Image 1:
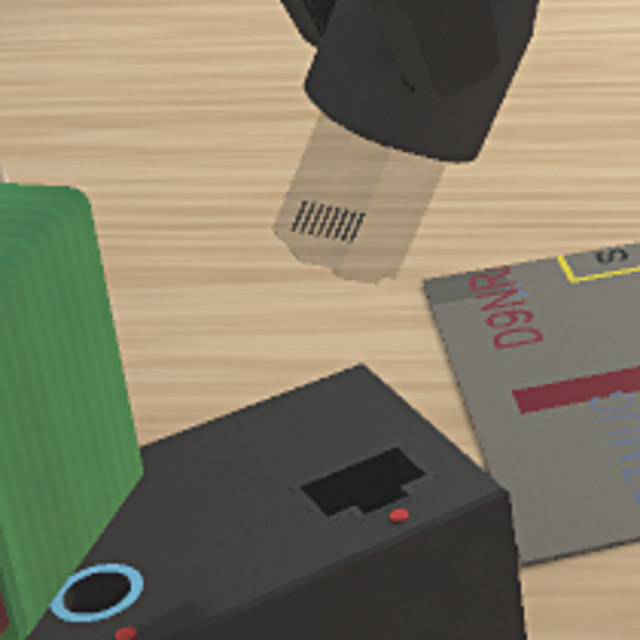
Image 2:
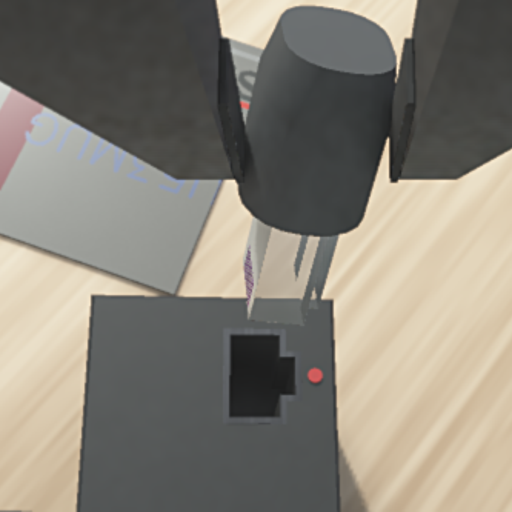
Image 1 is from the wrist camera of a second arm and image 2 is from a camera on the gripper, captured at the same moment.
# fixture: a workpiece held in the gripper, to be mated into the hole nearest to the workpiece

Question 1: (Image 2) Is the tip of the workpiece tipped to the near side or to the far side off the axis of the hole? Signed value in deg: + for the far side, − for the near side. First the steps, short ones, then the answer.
If it were straight, the workpiece would be seen about 23° from end-on
It's seen about 53° from end-on
Its upper end leans 53 - 23 = 30° to the far side, so its tip points to the near side
Answer: -30
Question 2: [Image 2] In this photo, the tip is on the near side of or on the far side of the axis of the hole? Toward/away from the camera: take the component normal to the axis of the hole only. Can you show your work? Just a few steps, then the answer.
Image 2: tip at (271, 292), hole at (254, 375)
Image 1: tip at (334, 256), hole at (363, 481)
Let g be the gap along the axis, d the offset away from image 2's camera, and s the offset to the right in image 2
s ≈ -0.2 mm
In image 2 it looks 10.1 mm out along the axis: 0.32 g + 0.95 d = 10.1
In image 1 it looks 23.3 mm out along the axis: 0.82 g + 0.09 d - 0.56 s = 23.3
Solving: g = 28.2 mm, d = 1.1 mm
Answer: far side
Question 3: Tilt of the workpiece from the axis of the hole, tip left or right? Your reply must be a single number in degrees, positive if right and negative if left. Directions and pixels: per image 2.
-2
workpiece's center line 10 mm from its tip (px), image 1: (370, 170)
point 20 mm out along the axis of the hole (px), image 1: (335, 327)
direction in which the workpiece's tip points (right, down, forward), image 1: [-0.44, 0.84, 0.30]
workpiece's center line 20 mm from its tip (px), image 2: (307, 156)
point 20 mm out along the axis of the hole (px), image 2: (266, 325)
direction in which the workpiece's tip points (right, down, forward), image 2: [-0.22, 0.84, 0.50]
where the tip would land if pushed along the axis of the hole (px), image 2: (255, 367)
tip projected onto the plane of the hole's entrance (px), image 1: (372, 477)
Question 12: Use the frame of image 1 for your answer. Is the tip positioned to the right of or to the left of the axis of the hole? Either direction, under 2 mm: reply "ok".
ok
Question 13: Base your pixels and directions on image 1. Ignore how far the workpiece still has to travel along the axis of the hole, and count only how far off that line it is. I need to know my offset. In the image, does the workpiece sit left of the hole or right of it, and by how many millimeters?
Right of it, 1.1 mm
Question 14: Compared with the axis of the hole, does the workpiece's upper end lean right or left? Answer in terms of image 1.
right
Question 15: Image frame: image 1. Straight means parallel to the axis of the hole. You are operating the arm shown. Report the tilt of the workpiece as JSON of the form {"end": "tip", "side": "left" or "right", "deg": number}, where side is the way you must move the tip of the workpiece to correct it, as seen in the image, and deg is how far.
{"end": "tip", "side": "right", "deg": 30}
